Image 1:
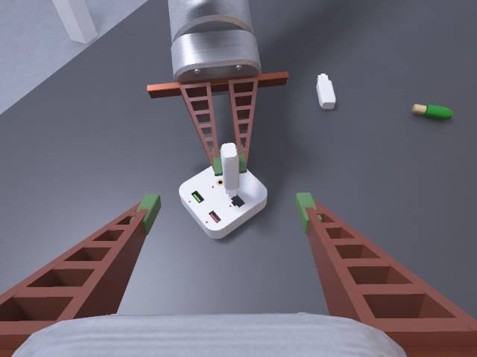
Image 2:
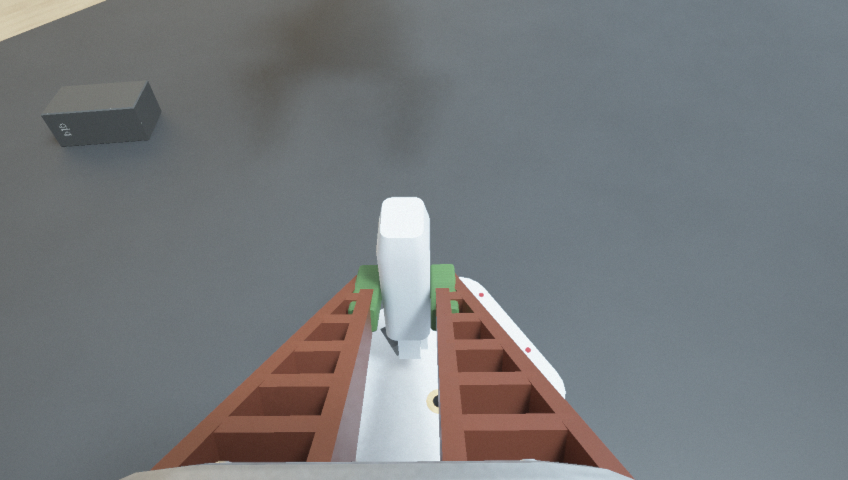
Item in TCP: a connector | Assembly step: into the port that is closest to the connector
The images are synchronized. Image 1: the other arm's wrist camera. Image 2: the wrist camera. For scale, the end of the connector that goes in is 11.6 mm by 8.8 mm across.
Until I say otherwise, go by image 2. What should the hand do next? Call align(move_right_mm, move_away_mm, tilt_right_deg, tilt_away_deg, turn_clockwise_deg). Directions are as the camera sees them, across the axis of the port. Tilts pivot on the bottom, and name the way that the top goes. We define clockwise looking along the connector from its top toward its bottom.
align(-4.0, 7.0, 0, 0, -31)

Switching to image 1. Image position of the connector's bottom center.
(231, 191)

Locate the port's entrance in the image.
(237, 200)

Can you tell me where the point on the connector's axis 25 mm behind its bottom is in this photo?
(230, 174)

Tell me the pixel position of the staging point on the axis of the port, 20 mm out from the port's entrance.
(237, 188)

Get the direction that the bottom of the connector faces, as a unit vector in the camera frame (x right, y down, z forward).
[0.02, 0.59, 0.81]

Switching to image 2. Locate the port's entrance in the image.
(397, 337)

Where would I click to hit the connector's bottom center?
(410, 343)

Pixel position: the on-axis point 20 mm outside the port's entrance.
(394, 301)

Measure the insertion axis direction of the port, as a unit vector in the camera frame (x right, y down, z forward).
[0.02, 0.69, 0.72]

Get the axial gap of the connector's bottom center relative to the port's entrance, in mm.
6.9 mm

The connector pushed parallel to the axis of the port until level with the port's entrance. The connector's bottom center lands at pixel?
(411, 354)

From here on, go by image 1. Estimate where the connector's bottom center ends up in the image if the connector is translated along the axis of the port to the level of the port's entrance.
(231, 195)

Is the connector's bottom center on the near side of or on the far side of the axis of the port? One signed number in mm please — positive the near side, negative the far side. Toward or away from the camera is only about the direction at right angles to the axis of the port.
-6.2

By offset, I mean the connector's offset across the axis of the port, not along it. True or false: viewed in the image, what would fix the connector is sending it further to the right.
True

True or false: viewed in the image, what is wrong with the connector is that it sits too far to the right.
False
